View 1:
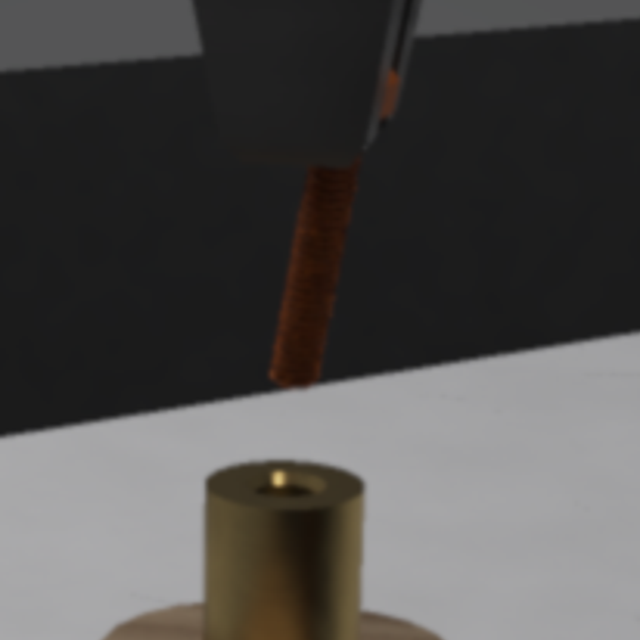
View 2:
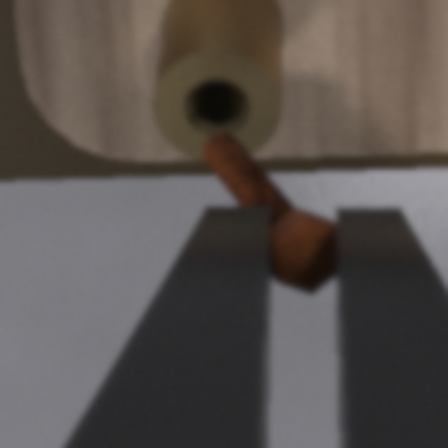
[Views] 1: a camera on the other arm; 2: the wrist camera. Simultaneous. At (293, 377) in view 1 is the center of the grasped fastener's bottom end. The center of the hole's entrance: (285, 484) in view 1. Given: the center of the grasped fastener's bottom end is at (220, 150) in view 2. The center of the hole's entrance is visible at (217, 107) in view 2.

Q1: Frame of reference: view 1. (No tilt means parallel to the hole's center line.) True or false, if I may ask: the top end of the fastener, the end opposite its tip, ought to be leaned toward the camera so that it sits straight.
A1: False

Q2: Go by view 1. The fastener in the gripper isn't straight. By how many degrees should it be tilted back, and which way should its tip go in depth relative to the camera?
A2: 19.8°, tip toward the camera

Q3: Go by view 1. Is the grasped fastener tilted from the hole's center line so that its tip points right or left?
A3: left

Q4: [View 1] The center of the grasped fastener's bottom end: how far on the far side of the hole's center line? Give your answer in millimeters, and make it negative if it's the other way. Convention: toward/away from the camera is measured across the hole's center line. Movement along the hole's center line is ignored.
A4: -1

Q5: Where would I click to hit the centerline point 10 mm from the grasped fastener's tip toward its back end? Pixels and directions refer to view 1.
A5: (320, 238)

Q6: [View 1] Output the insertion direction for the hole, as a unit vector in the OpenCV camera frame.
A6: [-0.01, 0.93, 0.37]

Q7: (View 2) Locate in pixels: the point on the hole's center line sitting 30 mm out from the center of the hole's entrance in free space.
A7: (199, 343)

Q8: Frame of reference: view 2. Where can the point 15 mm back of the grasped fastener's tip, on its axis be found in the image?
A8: (280, 222)

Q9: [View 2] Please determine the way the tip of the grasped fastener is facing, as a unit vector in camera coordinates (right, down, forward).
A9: [-0.25, -0.23, 0.94]

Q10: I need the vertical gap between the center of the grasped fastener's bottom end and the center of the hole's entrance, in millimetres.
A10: 7

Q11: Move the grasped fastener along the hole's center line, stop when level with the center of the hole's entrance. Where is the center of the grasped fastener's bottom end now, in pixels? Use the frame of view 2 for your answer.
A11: (223, 102)

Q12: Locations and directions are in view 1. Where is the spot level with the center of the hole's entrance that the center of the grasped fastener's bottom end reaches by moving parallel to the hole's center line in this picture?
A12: (290, 487)
